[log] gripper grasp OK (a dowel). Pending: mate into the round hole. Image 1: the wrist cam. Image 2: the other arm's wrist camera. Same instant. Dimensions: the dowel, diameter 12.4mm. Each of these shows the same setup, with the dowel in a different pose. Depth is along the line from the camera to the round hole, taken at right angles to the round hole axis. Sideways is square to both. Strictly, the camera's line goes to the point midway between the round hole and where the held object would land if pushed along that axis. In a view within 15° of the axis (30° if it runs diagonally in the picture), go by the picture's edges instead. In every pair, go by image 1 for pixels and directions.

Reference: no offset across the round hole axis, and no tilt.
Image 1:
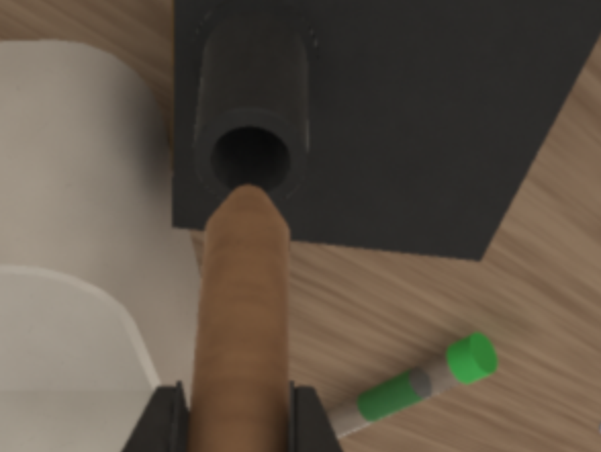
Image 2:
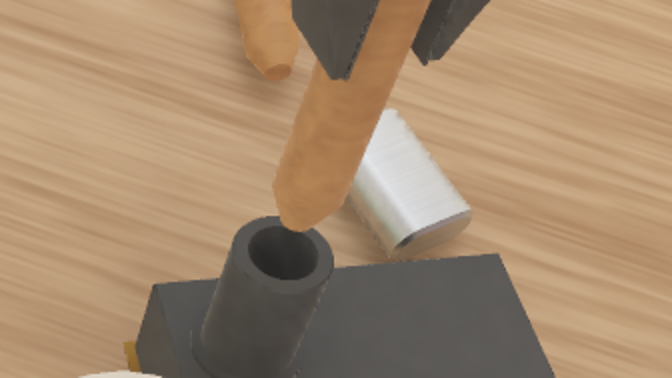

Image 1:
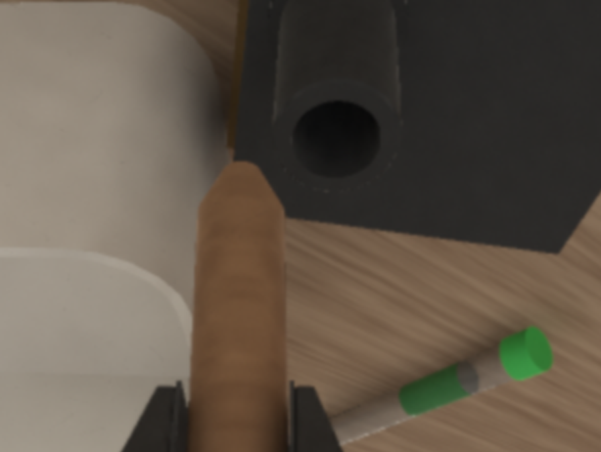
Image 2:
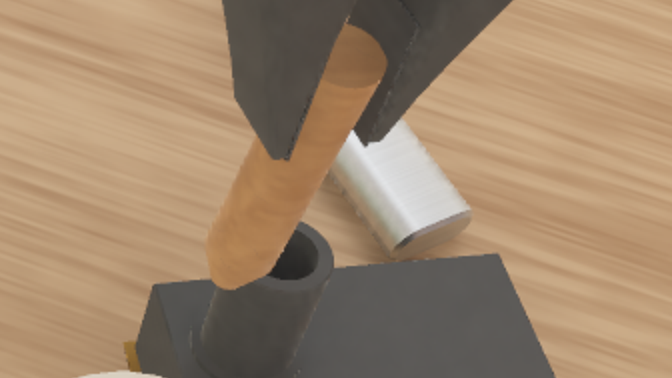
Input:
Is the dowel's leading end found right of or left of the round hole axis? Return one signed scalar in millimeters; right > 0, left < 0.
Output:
-13

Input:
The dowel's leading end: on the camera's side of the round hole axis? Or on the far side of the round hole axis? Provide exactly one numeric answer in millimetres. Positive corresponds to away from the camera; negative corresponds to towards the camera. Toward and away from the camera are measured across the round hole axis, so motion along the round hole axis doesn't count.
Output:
5
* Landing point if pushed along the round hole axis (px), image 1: (242, 164)

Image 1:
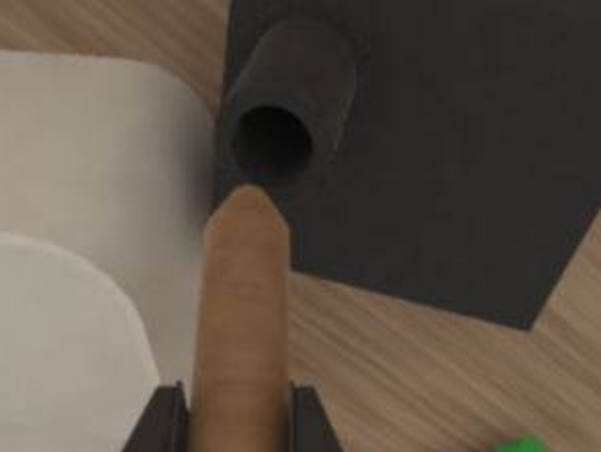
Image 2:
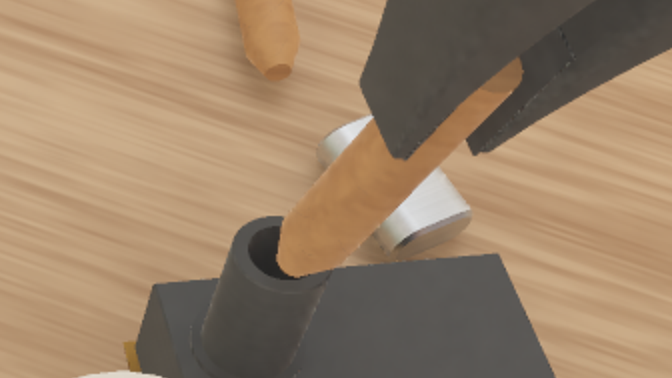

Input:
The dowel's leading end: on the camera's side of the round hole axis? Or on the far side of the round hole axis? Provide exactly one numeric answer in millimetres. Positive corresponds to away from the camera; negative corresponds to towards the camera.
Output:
6
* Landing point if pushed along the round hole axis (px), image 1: (256, 184)

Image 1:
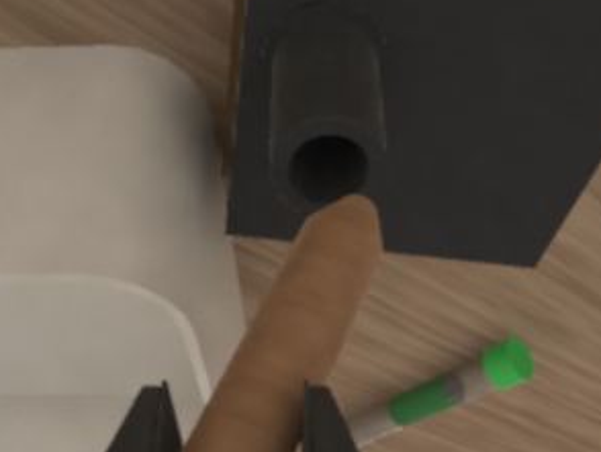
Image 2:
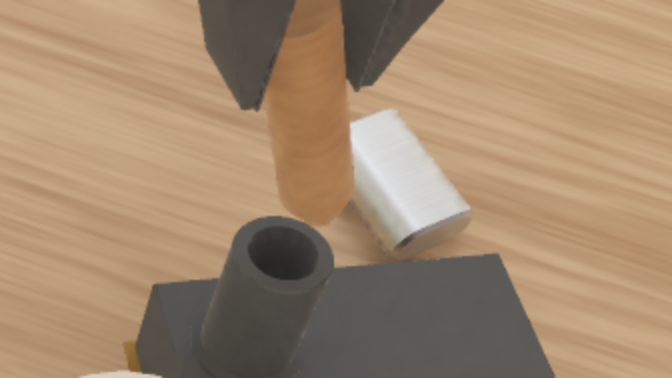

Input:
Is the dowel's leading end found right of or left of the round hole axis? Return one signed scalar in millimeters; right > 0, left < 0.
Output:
4
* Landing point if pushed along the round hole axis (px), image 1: (355, 170)

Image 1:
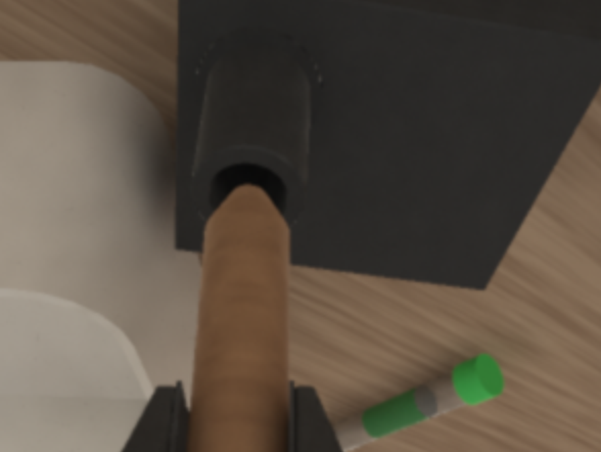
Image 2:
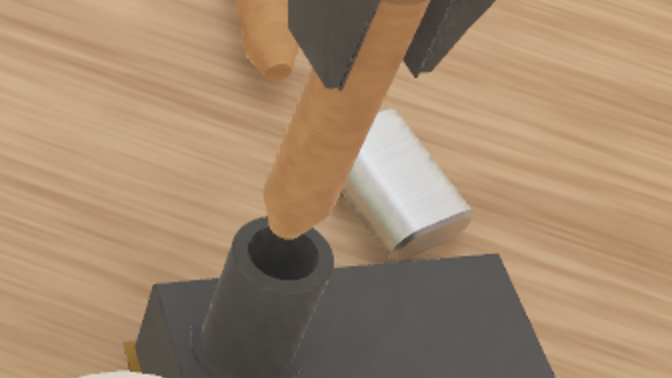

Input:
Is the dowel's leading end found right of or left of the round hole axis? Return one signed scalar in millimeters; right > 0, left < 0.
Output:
0

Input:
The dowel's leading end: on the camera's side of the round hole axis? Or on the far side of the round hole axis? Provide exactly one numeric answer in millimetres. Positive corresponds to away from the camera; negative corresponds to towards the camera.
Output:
-3
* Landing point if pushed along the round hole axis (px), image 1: (250, 183)
